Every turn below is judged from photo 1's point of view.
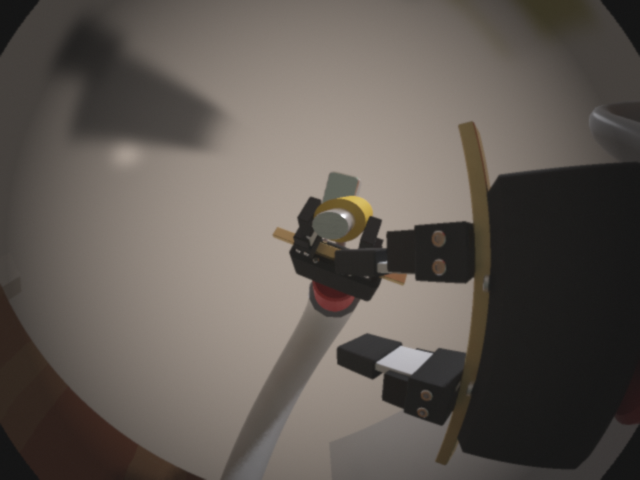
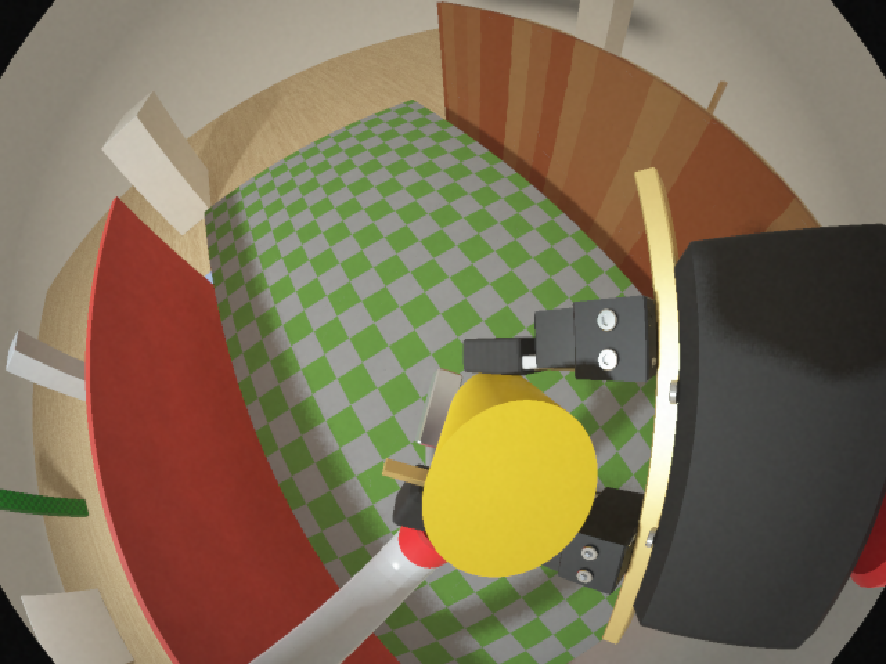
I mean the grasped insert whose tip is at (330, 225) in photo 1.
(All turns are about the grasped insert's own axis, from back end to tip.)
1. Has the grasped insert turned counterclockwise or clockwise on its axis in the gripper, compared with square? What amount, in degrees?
15 degrees counterclockwise

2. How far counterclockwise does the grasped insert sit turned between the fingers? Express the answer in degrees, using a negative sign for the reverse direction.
15

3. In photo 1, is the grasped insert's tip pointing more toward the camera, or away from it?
toward
